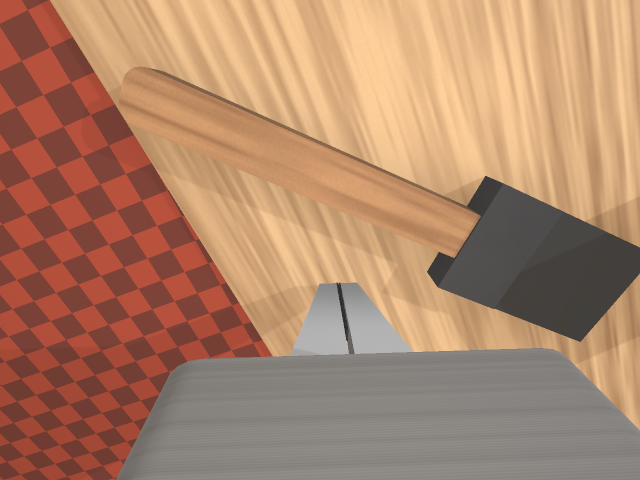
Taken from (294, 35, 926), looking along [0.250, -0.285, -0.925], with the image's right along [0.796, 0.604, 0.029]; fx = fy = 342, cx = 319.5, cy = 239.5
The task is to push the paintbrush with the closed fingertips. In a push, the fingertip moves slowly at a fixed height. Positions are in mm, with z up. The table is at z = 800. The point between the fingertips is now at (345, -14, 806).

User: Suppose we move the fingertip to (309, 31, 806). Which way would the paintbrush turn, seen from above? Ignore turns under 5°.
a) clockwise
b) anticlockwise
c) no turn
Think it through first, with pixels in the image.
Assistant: The push goes from (338, 287) to (337, 138).
In the image, it goes mostly up.
The center of mass is at (446, 225).
The push's line passes left of the center of mass.
Pushing up, left of the center of mass, turns it clockwise.
Answer: a

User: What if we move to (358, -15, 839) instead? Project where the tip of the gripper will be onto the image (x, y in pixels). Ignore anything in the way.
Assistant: (375, 361)
